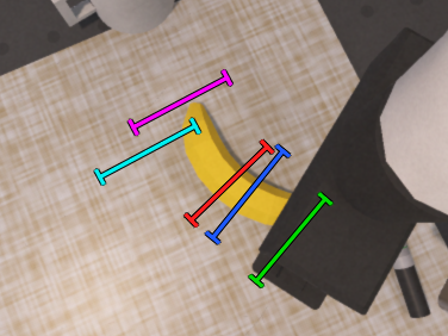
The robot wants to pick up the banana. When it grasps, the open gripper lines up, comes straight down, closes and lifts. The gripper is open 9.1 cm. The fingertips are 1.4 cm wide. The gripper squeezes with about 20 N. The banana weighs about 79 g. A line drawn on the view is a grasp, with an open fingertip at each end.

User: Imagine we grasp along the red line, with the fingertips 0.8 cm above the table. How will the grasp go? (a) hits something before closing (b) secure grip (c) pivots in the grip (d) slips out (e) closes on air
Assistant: b
